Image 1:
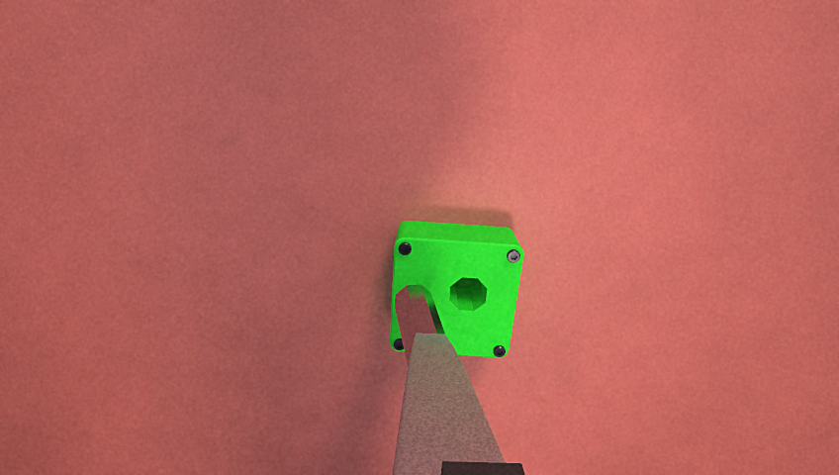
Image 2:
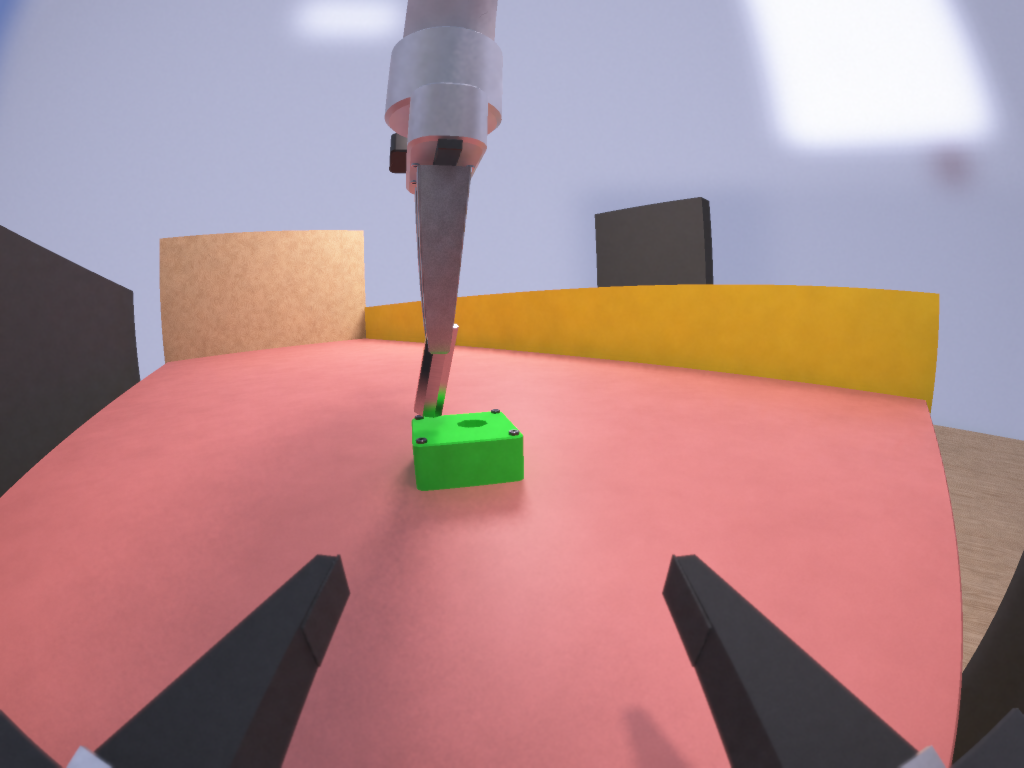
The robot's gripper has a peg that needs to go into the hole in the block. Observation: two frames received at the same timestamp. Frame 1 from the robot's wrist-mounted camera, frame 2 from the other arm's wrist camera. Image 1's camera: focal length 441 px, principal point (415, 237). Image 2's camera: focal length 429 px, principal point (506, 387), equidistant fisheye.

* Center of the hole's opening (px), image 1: (468, 294)
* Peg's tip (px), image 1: (412, 299)
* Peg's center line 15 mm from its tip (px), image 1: (418, 319)
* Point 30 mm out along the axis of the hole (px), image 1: (473, 325)
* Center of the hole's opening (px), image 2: (472, 423)
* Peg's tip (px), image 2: (427, 411)
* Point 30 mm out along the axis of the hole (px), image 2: (469, 377)
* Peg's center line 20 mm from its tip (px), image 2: (432, 382)
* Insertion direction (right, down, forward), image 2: [0.03, 0.98, 0.18]
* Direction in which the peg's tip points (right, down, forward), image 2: [-0.22, 0.93, 0.28]
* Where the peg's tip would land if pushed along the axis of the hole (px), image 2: (428, 426)
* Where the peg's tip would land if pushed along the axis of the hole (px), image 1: (413, 290)

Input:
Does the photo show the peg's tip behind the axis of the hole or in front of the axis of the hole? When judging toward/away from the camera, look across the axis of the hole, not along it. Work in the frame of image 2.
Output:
In front

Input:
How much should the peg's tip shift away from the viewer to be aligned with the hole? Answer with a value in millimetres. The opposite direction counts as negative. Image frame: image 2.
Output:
1.8

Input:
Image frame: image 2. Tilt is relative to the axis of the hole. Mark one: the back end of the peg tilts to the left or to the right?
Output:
right

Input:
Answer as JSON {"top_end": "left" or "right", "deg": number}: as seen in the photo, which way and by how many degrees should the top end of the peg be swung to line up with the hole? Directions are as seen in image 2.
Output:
{"top_end": "left", "deg": 13.2}

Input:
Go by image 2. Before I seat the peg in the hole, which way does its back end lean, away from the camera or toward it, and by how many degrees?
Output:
Toward the camera, by 8.5 degrees.

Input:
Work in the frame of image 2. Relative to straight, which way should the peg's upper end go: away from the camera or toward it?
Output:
Its upper end should go away from the camera.

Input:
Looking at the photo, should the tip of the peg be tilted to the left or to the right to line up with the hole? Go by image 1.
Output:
To the right.

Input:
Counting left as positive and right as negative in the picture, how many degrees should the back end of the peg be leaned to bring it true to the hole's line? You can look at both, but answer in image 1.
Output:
11.2°
